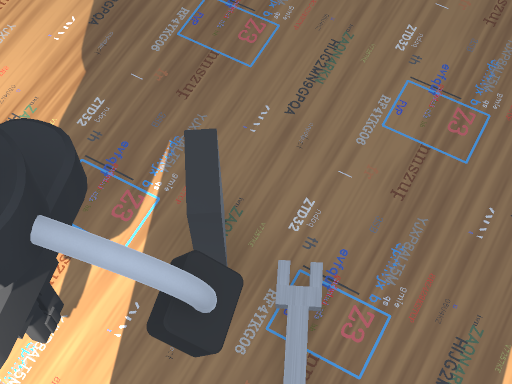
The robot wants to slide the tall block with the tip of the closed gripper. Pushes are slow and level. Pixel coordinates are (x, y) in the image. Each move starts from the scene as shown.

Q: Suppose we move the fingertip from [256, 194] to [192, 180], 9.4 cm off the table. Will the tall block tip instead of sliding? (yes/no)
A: yes

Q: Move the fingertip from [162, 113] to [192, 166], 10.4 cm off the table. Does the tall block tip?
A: Yes
